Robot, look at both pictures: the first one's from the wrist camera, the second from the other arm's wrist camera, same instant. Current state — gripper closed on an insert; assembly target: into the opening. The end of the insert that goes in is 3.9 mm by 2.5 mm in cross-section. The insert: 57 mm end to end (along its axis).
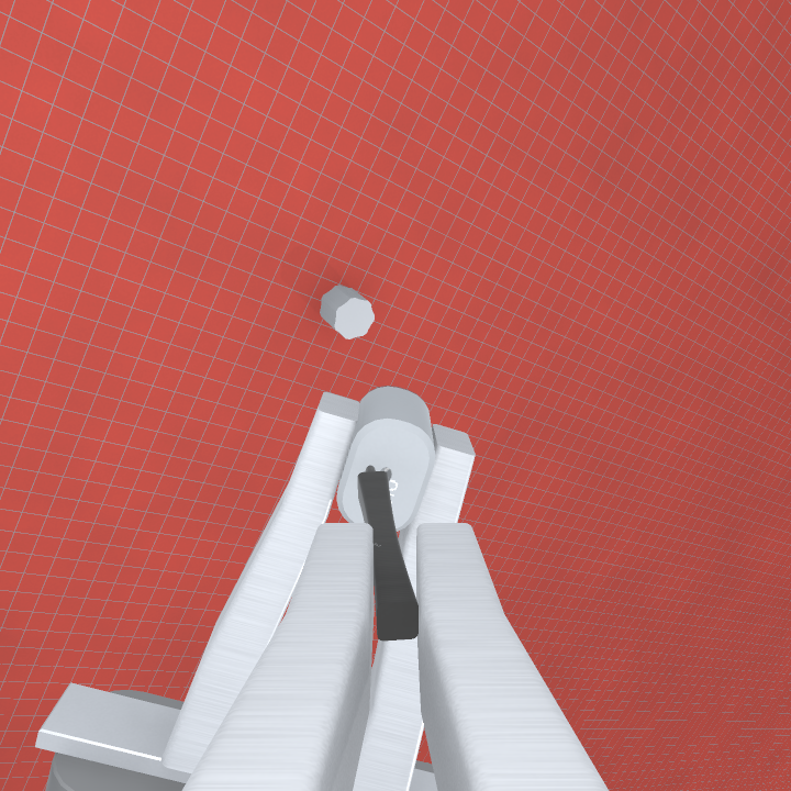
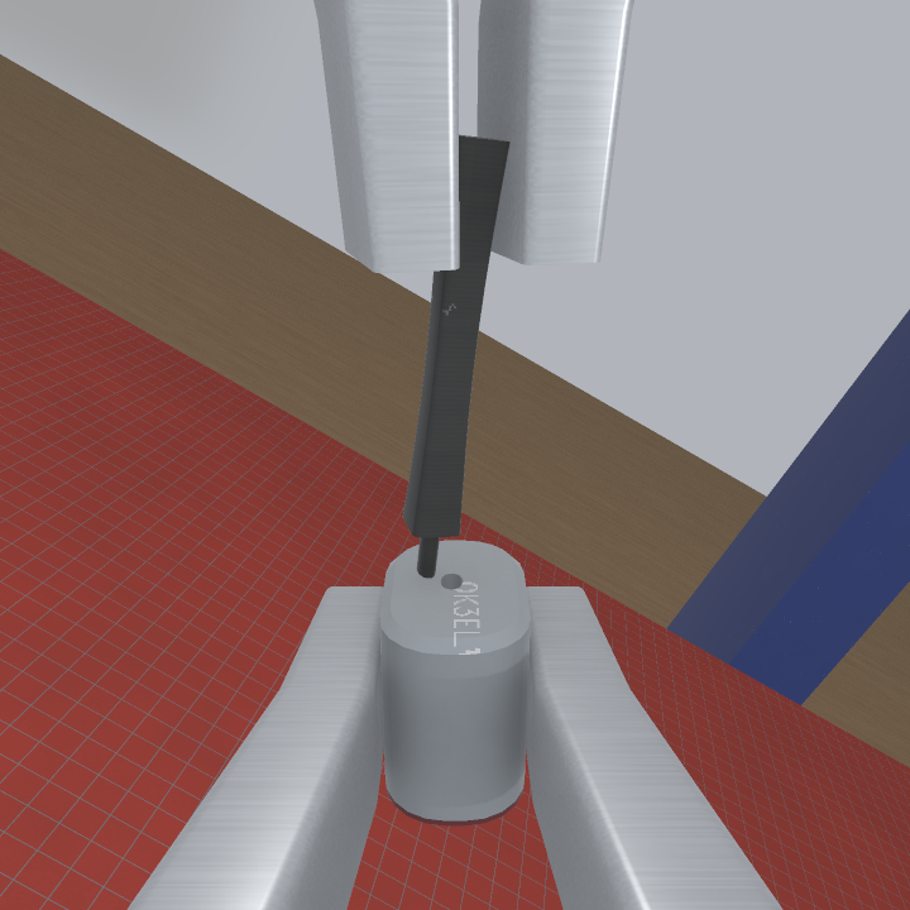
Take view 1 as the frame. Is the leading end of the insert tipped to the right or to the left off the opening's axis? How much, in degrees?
6.2° left

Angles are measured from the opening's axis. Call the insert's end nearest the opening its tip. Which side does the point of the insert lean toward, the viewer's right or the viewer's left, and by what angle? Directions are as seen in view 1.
The viewer's left, 6.2°

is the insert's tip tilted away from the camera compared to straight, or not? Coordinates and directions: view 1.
no
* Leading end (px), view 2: (425,571)
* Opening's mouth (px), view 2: (451,580)
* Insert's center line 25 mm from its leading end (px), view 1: (380,525)
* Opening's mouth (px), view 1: (384,476)
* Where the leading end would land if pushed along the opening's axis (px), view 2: (426,579)
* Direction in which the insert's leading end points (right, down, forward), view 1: [-0.11, -0.32, 0.94]

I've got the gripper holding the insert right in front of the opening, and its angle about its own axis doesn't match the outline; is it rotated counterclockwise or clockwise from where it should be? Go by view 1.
It's rotated 17.2° counterclockwise from where it should be.

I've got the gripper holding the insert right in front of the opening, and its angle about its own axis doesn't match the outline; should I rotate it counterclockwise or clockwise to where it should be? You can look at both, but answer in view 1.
Rotate it 17.2° clockwise.
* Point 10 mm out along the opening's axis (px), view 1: (384,494)
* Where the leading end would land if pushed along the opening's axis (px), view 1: (370,470)
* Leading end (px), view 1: (370,472)

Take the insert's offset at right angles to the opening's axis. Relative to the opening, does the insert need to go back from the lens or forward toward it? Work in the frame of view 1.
Back from the lens, 1.2 mm.

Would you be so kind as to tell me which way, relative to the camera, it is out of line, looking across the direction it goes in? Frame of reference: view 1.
Toward the camera
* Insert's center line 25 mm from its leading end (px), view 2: (445,399)
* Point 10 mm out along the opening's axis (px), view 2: (451,515)
